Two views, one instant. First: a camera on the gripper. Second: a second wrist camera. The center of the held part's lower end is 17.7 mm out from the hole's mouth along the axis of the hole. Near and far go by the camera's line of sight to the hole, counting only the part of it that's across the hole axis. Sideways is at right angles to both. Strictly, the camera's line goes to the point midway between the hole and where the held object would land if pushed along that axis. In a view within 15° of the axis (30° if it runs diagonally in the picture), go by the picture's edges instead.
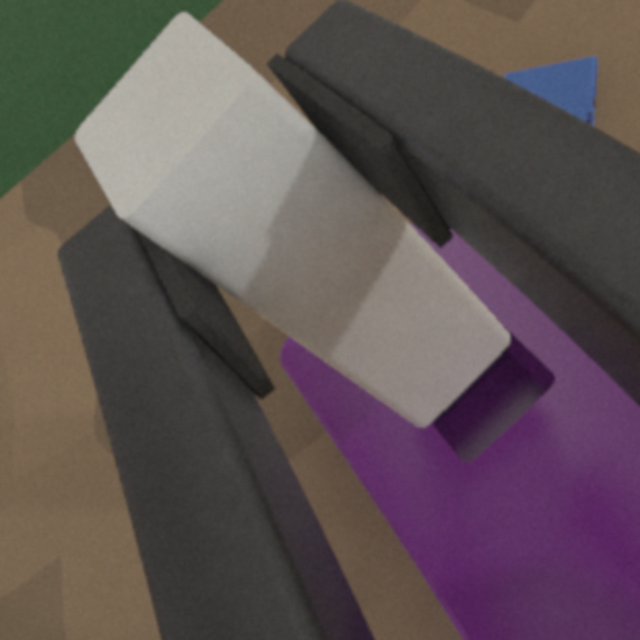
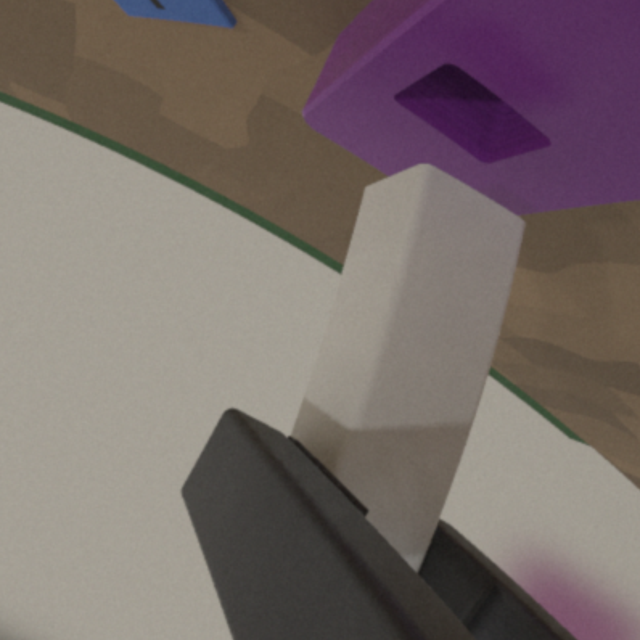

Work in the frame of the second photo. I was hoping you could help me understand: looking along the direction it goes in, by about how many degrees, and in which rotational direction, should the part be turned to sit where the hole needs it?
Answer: 2.5° counterclockwise

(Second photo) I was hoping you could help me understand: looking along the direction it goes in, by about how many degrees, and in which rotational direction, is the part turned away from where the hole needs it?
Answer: 2.5° clockwise

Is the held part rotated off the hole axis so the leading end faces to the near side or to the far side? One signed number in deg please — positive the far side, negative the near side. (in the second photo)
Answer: +0.4
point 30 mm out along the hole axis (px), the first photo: (434, 311)
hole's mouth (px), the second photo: (469, 118)
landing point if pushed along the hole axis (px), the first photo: (460, 387)
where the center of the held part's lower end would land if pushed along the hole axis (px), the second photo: (473, 130)
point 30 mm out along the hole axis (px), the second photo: (414, 249)
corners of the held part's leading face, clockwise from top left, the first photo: (444, 265), (514, 338), (420, 432), (361, 351)

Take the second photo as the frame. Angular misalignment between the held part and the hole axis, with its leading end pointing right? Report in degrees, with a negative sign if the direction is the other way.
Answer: -9.1

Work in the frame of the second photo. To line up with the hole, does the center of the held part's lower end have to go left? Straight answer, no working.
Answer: yes

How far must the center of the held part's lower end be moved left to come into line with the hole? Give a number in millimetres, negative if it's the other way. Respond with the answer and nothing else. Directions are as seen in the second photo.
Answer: +1
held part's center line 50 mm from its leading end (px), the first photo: (304, 231)

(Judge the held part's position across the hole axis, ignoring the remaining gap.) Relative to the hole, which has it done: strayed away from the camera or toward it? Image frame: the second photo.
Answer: away
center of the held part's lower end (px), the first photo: (434, 346)

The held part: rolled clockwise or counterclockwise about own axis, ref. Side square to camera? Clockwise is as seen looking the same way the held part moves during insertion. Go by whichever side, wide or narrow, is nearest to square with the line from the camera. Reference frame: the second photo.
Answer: clockwise
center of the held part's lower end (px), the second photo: (443, 203)
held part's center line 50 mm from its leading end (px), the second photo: (369, 455)
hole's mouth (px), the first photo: (480, 386)
